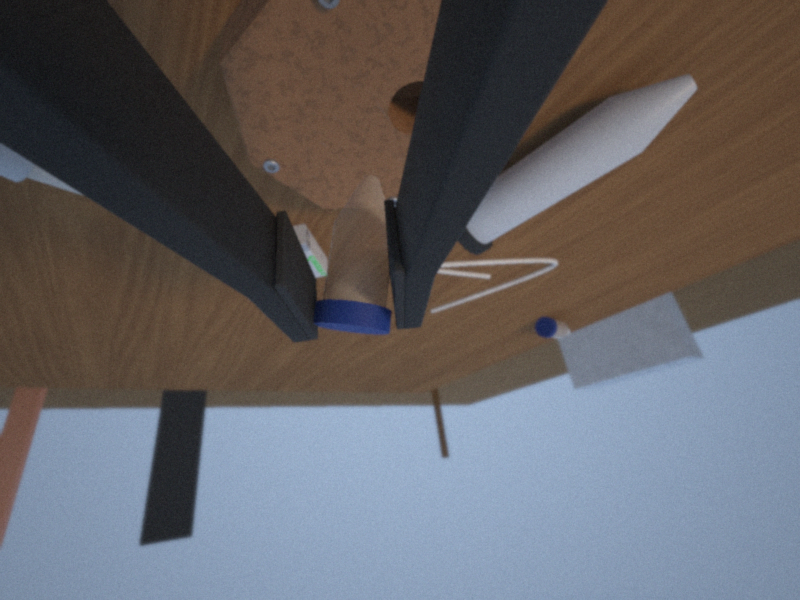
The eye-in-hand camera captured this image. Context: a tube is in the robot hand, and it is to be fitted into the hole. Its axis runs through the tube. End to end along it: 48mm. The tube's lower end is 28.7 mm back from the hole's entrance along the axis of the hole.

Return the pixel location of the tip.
(371, 178)
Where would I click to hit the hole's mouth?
(417, 109)
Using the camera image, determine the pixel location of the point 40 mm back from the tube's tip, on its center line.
(354, 302)
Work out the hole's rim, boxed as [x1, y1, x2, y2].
[388, 80, 447, 134]
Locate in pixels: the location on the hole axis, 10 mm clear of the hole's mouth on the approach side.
(421, 129)
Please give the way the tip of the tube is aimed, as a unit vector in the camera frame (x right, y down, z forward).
[0.11, -0.98, 0.19]
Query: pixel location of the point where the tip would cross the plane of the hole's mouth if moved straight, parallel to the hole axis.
(363, 117)
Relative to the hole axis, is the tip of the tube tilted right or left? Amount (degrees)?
right, 14.8°
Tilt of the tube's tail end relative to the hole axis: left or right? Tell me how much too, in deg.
left, 14.8°
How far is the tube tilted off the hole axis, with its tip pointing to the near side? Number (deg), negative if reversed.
13.7
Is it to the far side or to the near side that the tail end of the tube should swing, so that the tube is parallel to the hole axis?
near side
